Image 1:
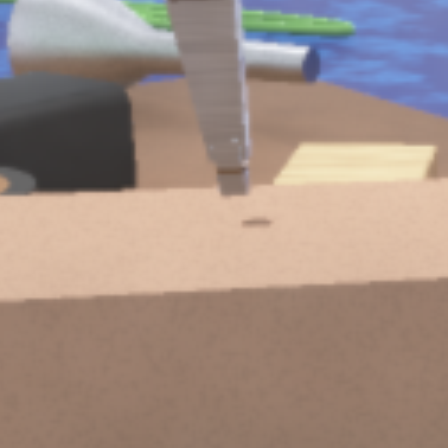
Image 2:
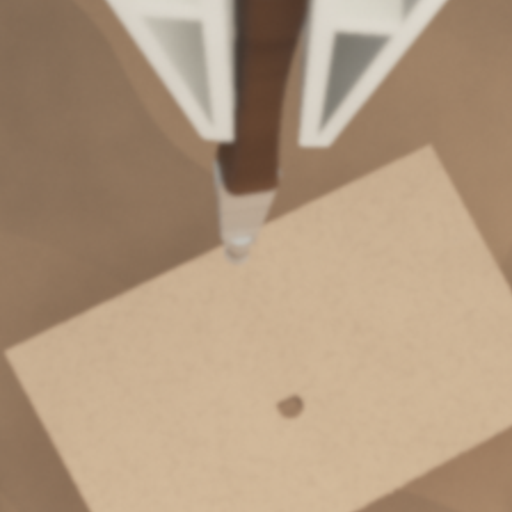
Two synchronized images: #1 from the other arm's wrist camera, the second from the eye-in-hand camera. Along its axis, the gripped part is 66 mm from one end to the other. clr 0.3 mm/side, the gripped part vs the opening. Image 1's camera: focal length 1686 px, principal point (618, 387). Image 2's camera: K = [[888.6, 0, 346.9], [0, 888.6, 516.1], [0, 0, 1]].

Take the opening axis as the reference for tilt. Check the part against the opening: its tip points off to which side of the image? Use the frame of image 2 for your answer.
Left
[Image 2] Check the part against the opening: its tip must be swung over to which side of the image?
Right
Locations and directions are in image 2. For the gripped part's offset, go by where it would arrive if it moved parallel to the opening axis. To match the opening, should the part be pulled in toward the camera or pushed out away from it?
Pulled in
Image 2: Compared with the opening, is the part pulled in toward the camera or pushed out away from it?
Pushed out
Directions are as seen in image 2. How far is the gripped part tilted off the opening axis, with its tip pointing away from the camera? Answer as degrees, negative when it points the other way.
-5
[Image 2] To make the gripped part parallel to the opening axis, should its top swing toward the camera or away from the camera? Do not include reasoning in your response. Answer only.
Toward
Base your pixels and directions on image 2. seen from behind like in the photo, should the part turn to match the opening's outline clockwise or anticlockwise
anticlockwise
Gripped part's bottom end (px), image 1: (236, 193)
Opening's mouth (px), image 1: (256, 223)
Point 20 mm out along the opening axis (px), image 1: (248, 94)
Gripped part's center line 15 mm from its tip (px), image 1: (217, 87)
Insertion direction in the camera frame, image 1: [-0.02, 0.93, 0.37]
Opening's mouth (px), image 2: (290, 405)
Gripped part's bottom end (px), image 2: (236, 254)
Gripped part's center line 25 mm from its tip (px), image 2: (246, 177)
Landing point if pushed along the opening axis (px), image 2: (237, 277)
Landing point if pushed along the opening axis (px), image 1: (241, 274)
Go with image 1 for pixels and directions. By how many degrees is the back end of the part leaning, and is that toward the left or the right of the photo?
5°, toward the left.
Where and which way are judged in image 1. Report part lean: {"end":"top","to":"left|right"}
{"end":"top","to":"left"}
